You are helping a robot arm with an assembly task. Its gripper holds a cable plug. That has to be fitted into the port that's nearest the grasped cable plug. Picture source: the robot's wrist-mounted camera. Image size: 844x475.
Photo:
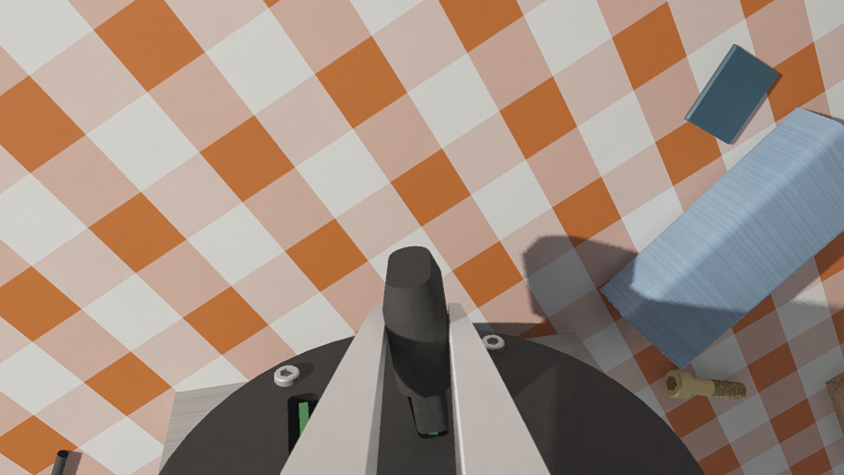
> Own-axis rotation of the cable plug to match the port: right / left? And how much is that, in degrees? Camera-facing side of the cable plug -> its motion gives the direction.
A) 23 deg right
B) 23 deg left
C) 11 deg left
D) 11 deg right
D
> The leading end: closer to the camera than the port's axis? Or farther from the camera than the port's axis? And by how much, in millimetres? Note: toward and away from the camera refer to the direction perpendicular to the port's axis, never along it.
3.7 mm closer
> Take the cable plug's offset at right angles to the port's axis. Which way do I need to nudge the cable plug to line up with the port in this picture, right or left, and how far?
Left, 1.7 mm
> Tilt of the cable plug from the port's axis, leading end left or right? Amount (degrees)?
7 deg right
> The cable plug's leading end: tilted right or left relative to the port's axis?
right
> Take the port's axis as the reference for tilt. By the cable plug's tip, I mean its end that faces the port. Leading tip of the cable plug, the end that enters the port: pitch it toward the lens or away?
Away
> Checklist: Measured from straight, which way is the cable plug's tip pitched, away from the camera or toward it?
The tip is pitched 3° toward the camera.
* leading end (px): x=432, y=401
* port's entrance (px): x=425, y=404
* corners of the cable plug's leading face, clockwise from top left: x=417, y=374, x=445, y=371, x=449, y=431, x=417, y=435
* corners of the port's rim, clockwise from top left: x=402, y=378, x=430, y=373, x=451, y=434, x=419, y=440
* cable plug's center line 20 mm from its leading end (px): x=420, y=330
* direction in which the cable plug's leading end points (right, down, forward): [0.15, 0.90, 0.42]
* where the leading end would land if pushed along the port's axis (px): x=432, y=415
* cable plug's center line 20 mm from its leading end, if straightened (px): x=430, y=331
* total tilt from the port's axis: 7 deg
